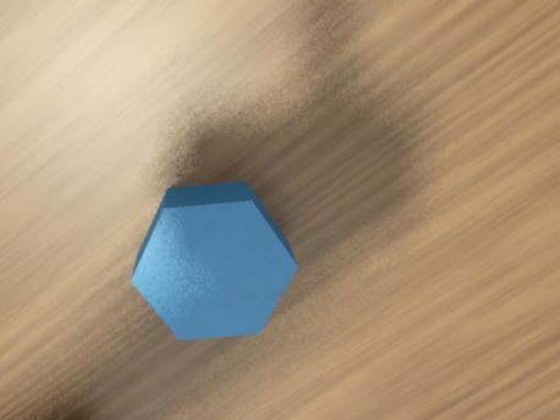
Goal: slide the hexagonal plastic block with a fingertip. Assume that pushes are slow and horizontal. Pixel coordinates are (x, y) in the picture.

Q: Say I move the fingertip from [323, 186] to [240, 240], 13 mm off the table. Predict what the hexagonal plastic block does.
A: It slides along with almost no turn.
